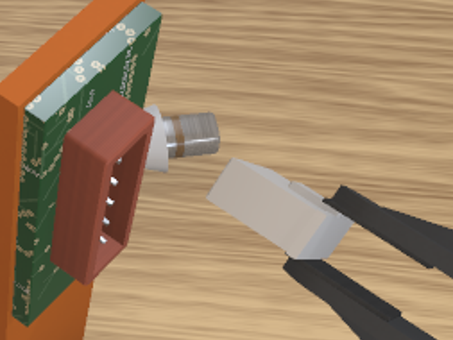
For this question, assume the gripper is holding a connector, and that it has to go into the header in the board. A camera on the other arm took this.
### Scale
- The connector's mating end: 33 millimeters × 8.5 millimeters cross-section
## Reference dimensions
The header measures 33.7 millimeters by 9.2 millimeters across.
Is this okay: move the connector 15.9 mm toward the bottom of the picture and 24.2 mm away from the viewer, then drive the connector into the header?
No. That move goes the wrong way. Turn the connector 42 degrees clockwise, as seen from its tail end. Move the connector 15.9 mm toward the bottom of the picture and 24.2 mm toward the viewer. Then push it straight in.
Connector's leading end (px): (239, 182)
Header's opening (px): (118, 208)
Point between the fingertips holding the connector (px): (314, 226)
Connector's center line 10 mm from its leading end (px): (282, 210)
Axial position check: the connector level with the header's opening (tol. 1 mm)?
No
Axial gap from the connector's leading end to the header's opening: 9.8 mm
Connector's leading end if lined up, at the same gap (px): (162, 238)
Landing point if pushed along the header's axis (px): (198, 155)
